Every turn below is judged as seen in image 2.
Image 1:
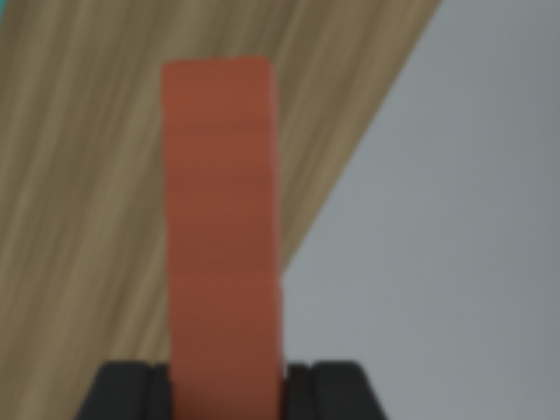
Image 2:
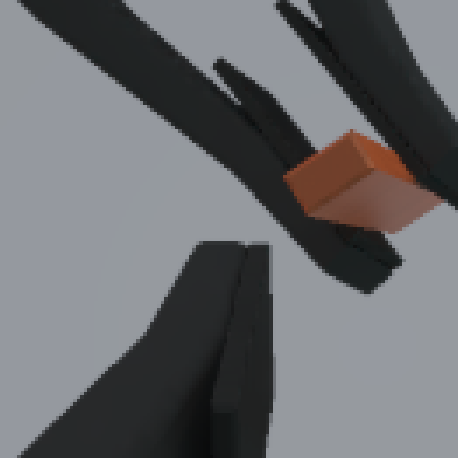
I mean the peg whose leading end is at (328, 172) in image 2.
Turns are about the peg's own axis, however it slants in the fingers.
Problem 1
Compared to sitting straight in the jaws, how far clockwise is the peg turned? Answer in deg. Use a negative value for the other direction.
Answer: 9
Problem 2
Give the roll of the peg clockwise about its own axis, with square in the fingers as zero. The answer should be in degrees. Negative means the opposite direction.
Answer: 9
